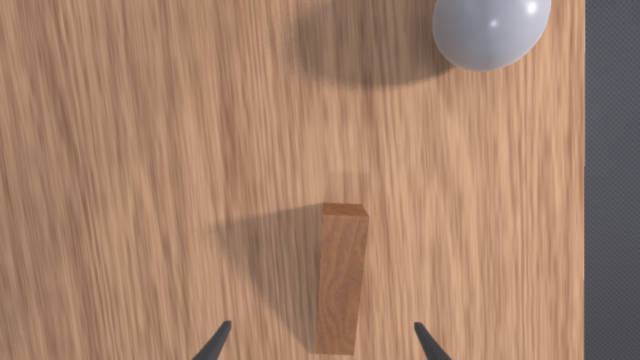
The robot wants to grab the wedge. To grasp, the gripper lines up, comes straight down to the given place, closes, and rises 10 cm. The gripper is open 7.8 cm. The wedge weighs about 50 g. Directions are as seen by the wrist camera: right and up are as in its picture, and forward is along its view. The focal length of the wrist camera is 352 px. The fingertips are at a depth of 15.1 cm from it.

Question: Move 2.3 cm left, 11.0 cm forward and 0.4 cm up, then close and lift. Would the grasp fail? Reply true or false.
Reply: true

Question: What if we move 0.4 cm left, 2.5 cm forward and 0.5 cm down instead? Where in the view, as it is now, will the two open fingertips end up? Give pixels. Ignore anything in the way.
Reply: (236, 312) and (392, 314)

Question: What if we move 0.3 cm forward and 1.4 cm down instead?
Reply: (233, 352) and (412, 353)

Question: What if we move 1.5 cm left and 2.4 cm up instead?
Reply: (195, 268) and (378, 269)

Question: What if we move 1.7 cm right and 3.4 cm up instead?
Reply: (270, 245) and (453, 246)
